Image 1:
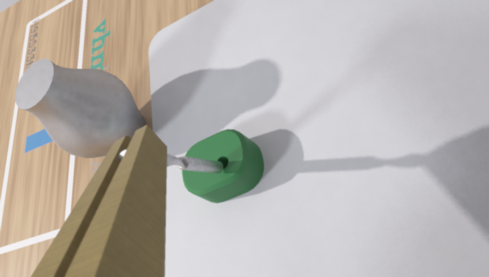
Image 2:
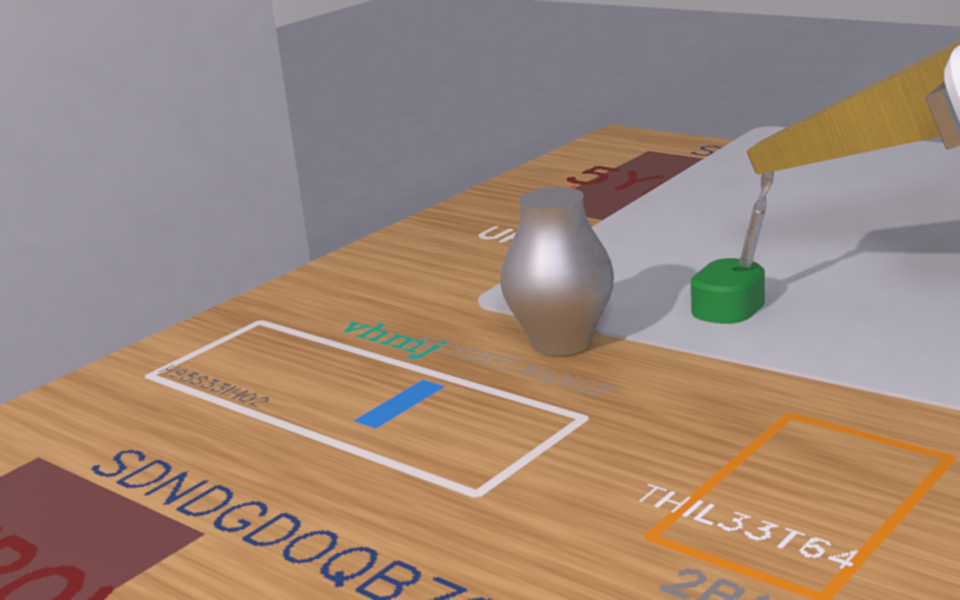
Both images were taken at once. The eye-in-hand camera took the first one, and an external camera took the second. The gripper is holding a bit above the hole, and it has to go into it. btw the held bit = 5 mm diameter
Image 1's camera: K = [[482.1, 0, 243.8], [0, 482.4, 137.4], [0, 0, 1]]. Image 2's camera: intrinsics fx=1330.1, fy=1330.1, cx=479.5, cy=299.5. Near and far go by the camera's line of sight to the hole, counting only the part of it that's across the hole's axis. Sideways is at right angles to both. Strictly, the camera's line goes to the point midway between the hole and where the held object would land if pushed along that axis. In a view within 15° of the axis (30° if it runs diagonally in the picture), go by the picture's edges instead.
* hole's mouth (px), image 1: [222, 162]
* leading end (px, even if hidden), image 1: [218, 167]
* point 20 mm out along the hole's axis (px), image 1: [193, 146]
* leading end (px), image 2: [744, 265]
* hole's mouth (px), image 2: [739, 268]
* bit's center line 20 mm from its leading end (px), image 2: [756, 221]
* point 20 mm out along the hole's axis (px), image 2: [739, 222]
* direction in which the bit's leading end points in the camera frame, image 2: [-0.11, 0.84, 0.53]
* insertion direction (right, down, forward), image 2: [0.09, 0.92, 0.39]
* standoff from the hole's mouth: 2.2 mm
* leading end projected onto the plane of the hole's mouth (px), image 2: [744, 270]
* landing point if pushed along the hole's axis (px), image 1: [221, 169]
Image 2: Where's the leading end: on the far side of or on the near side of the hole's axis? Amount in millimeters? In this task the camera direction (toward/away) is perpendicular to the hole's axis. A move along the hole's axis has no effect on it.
near side, 1.9 mm
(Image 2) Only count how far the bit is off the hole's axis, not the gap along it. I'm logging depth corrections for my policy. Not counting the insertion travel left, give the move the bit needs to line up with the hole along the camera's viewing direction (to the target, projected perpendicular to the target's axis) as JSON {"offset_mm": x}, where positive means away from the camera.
{"offset_mm": 1.9}
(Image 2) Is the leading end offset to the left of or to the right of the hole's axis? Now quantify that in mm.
right, 2.0 mm
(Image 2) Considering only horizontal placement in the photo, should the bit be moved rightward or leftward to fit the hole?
It should be moved leftward.
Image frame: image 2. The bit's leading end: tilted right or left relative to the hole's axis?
left
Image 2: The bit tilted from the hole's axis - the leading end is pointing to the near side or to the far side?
far side
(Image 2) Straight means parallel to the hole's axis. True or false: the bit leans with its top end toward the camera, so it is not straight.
True
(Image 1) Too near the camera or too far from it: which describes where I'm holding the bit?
Too near the camera.
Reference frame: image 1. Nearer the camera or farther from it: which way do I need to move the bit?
Farther from it.
